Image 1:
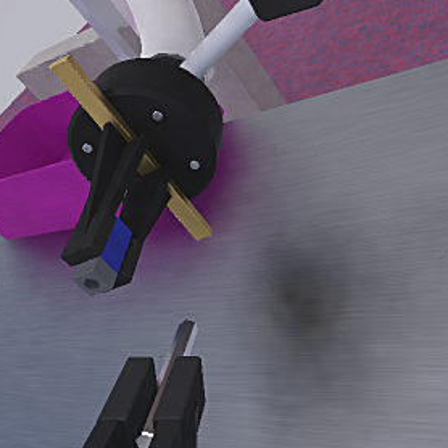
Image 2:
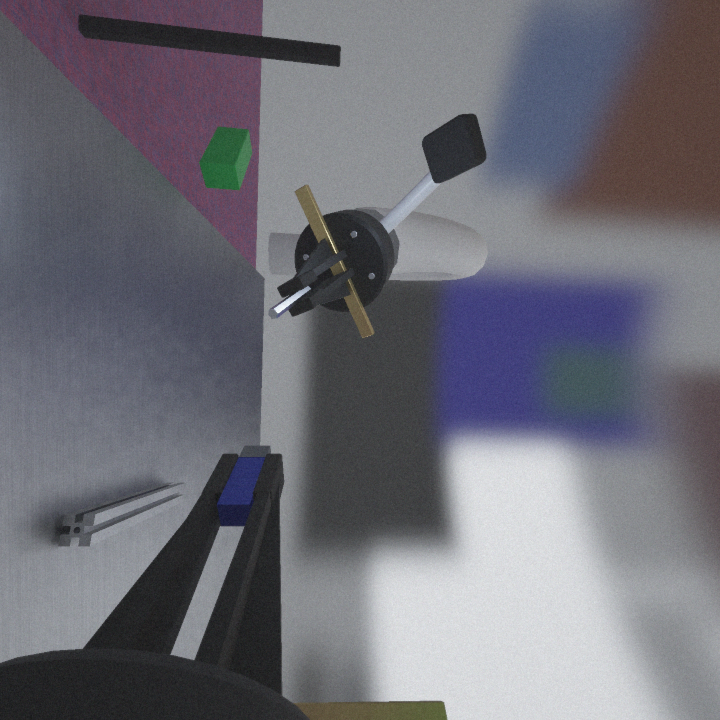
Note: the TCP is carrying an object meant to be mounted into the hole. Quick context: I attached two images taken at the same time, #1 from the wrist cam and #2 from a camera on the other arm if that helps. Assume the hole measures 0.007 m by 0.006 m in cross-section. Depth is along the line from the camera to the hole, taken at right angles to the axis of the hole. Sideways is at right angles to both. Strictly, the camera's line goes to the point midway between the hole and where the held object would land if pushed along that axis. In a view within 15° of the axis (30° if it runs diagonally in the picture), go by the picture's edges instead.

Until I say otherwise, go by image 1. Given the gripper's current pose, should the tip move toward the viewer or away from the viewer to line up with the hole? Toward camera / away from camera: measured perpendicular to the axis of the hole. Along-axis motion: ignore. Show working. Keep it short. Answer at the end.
Image 1: tip at [188, 326], hole at [92, 284]
Image 2: tip at [272, 314], hole at [258, 455]
Let g be the gap along the axis, d the offset away from image 1's camera, and s the offset to the right in image 1
s ≈ 36.0 mm
In image 1 it looks 4.2 mm out along the axis: 0.77 g + 0.63 d - 0.06 s = 4.2
In image 2 it looks 67.4 mm out along the axis: 0.65 g - 0.72 d + 0.26 s = 67.4
Solving: g = 42.7 mm, d = -42.1 mm
Final answer: away
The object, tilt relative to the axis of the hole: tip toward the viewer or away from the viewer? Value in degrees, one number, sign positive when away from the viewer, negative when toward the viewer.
15
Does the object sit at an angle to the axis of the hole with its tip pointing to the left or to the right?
right
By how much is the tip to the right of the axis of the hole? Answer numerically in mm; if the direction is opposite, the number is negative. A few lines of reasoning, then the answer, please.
Tip at [188, 326], hole at [92, 284]
Gap along the axis ≈ 42.9 mm
Pushed straight in, it lands at [206, 236]
Its miss has a component of 95.5 px to the right
Scale that way ≈ 2.65 px/mm
Offset = 95.5 / 2.65 = 36.0 mm
Final answer: 36.0
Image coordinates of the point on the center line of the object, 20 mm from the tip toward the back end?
[173, 368]
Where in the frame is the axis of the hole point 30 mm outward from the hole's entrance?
[67, 345]
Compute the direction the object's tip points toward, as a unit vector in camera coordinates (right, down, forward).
[-0.03, -0.38, 0.92]
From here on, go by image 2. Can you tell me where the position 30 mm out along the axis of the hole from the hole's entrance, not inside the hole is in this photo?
[272, 419]
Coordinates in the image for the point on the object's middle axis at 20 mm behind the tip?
[288, 302]
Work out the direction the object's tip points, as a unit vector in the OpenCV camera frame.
[-0.25, 0.46, -0.85]
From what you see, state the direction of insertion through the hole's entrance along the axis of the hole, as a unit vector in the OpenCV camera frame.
[0.02, 0.38, -0.93]
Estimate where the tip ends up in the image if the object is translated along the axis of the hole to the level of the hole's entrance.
[250, 341]
